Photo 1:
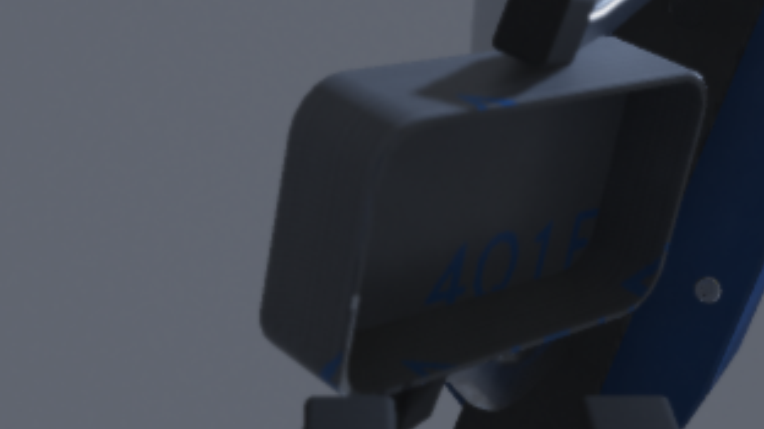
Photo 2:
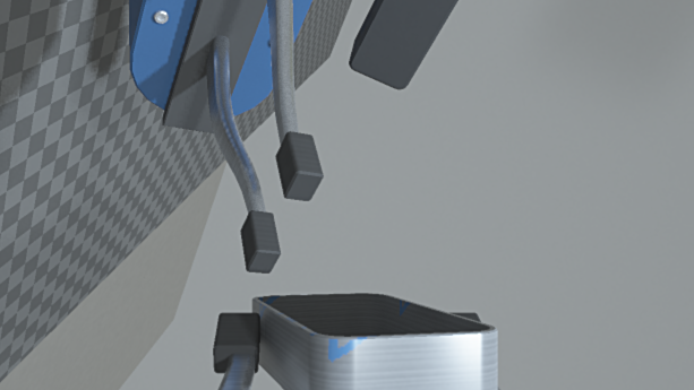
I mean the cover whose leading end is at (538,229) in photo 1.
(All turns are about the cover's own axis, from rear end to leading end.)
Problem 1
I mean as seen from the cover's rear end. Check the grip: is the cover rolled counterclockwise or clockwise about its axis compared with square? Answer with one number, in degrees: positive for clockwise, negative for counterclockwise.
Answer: 14
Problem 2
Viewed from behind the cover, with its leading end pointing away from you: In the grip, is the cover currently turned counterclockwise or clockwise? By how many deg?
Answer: clockwise, 14 deg
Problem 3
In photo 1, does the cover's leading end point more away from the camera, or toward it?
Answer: toward
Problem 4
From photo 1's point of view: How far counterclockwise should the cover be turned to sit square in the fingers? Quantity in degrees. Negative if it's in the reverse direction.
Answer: -14
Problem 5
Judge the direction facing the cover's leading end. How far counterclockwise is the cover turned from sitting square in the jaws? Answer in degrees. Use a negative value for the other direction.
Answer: 14
